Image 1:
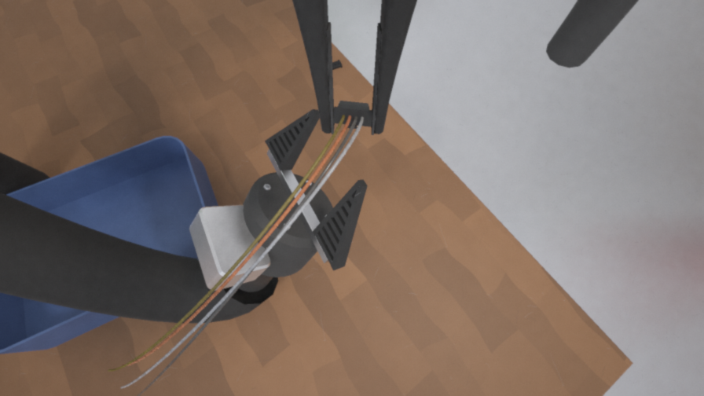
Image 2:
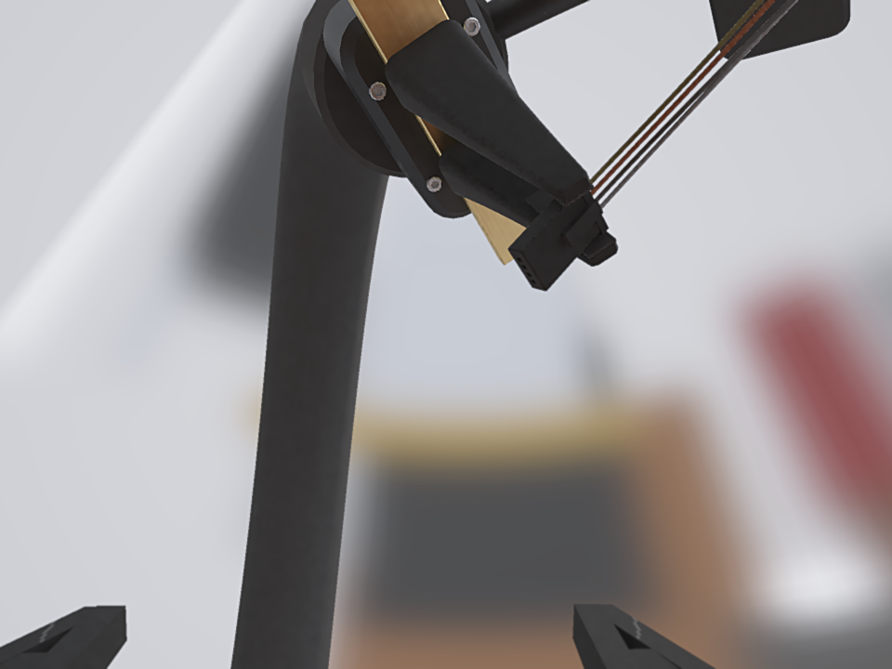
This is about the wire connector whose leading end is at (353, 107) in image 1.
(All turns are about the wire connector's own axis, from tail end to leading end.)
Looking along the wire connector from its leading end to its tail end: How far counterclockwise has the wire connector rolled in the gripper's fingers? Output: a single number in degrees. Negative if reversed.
4.5
